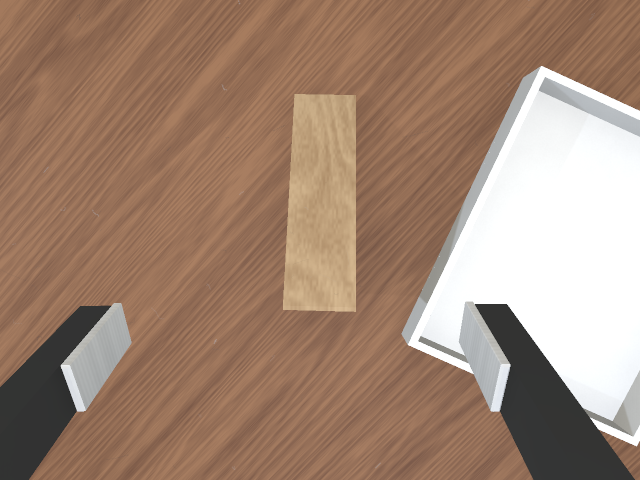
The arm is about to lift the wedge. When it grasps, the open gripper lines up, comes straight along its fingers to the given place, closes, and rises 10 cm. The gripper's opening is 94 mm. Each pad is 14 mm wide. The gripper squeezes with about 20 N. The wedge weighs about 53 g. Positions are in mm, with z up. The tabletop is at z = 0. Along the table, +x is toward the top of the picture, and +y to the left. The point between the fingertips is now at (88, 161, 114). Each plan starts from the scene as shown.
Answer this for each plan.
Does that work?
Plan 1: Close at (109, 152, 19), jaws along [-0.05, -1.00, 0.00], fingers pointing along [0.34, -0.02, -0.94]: Yes.
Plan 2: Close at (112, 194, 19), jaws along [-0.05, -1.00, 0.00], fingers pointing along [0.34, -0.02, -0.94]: No.
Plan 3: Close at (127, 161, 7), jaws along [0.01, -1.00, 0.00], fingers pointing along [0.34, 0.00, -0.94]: Yes.
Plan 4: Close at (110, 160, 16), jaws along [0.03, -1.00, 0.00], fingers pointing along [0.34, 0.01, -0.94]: Yes.
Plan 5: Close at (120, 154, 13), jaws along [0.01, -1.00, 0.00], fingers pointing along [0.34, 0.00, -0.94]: Yes.
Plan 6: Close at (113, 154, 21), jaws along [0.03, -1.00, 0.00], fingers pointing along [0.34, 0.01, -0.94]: Yes.
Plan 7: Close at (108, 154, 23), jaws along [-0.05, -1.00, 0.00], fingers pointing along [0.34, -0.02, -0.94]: Yes.
